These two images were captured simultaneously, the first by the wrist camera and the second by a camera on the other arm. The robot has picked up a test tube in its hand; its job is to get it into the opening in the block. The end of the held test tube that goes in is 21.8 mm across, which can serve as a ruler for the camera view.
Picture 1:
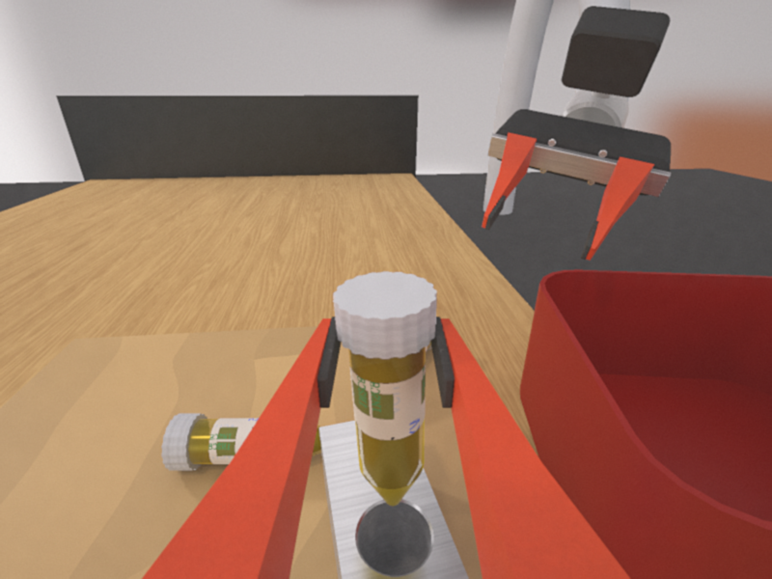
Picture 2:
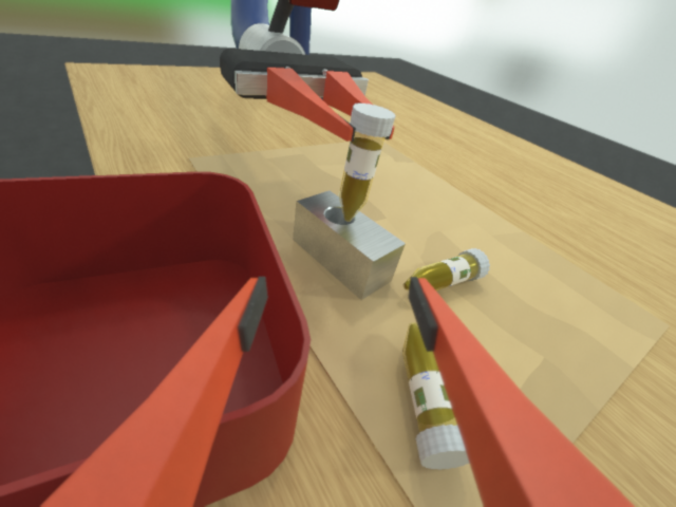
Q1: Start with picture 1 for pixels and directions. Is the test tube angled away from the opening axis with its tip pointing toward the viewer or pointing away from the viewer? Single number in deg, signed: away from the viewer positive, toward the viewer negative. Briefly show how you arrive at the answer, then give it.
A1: Tip at [392, 498]
50 mm back along its center line: [388, 389]
If it were straight, that would be at [394, 389]
The difference has a component of 0.1 px toward the viewer
At about 2.24 px/mm, that's 0.1 / 2.24 = 0.0 mm
Its top leans asin(0.0 / 50) = 0° that way
=> 0
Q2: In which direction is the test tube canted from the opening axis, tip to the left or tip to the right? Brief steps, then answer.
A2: Tip at [392, 498]
50 mm back along its center line: [388, 389]
If it were straight, that would be at [394, 389]
The difference has a component of 5.6 px to the left
At about 3.32 px/mm, that's 5.6 / 3.32 = 1.7 mm
Its top leans asin(1.7 / 50) = 2° that way, so its tip points to the right
=> right
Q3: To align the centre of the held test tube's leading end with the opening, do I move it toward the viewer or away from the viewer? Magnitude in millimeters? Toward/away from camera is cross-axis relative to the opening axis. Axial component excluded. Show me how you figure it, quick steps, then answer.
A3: Picture 1: tip at [392, 498], opening at [394, 534]
Picture 2: tip at [347, 219], opening at [340, 215]
Let g be the gap along the axis, d the offset away from picture 1's camera, and s the offset to the right in picture 1
s ≈ -0.7 mm
In picture 1 it looks 10.7 mm out along the axis: 0.53 g + 0.85 d = 10.7
In picture 2 it looks -2.1 mm out along the axis: 0.84 g - 0.46 d - 0.29 s = -2.1
Solving: g = 3.1 mm, d = 10.7 mm
=> toward, 10.7 mm
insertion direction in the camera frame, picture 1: [0.00, 0.89, 0.45]
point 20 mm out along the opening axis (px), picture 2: [344, 193]
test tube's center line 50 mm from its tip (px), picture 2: [362, 159]
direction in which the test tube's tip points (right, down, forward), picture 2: [-0.19, 0.76, 0.62]
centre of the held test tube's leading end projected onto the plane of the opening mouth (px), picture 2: [346, 222]
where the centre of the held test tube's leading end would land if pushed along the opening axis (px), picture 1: [392, 504]
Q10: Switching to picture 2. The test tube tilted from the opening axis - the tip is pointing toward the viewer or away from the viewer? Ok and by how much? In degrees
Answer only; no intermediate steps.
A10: toward, 1°
